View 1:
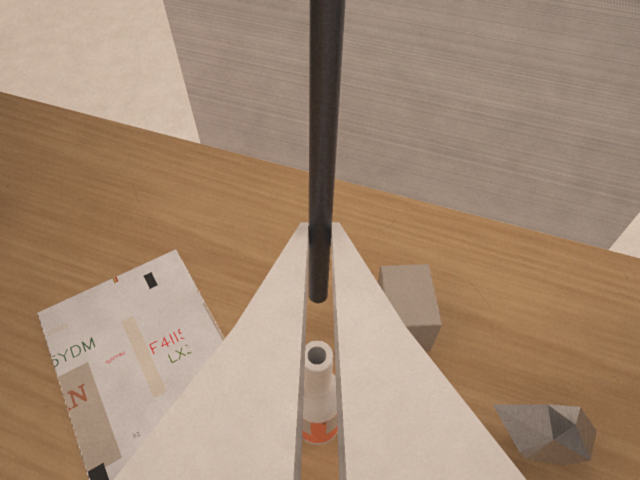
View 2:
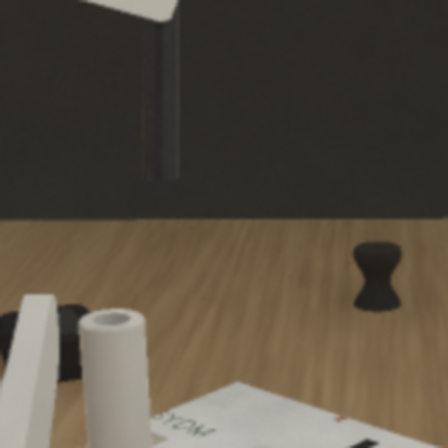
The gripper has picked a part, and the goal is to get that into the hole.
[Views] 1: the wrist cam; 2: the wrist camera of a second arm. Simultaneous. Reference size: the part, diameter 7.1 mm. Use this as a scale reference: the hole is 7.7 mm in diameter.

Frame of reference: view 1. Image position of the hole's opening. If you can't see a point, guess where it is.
[316, 355]
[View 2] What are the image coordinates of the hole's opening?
[111, 319]
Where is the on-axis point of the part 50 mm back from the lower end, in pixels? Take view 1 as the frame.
[321, 199]
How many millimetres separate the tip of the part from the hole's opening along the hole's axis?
28 mm
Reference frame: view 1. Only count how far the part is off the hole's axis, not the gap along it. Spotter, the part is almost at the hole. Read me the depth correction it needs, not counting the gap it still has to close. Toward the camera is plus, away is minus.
+11 mm
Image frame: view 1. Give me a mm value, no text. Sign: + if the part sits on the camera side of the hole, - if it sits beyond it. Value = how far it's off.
-11
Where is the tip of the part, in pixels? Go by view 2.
[160, 176]
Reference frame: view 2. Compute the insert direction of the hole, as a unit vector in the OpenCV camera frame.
[0.03, 0.95, 0.31]
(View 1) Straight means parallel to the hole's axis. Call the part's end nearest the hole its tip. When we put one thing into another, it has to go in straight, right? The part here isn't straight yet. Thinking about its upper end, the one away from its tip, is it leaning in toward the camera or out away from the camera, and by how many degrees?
Out away from the camera, 3 degrees.
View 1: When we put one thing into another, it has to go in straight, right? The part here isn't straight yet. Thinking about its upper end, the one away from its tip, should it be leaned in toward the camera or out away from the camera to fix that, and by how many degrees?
In toward the camera, 3 degrees.
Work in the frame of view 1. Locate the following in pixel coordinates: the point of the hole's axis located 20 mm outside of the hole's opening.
[316, 333]
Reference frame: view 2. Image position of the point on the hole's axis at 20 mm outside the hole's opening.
[105, 221]
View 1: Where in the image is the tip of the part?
[318, 295]
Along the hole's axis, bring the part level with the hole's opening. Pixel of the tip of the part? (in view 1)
[318, 329]
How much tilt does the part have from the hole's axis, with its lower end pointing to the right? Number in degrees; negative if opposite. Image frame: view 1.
-1
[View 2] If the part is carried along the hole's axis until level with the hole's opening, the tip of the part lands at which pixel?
[167, 313]
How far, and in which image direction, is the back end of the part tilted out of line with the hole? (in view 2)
3° to the right
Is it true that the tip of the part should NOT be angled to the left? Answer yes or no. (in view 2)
yes
